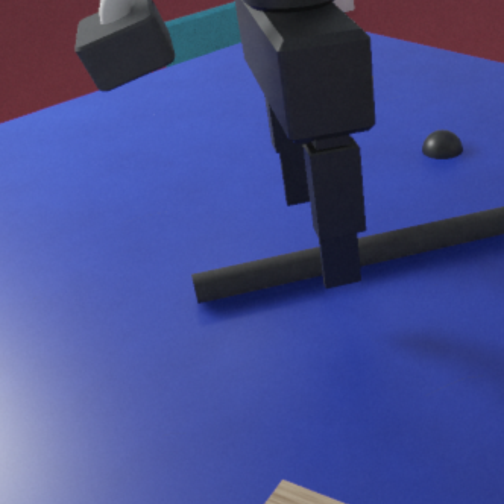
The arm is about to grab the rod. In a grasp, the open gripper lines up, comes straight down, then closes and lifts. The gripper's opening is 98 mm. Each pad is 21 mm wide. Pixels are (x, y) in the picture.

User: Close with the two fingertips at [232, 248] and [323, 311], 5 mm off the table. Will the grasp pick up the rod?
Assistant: Yes.
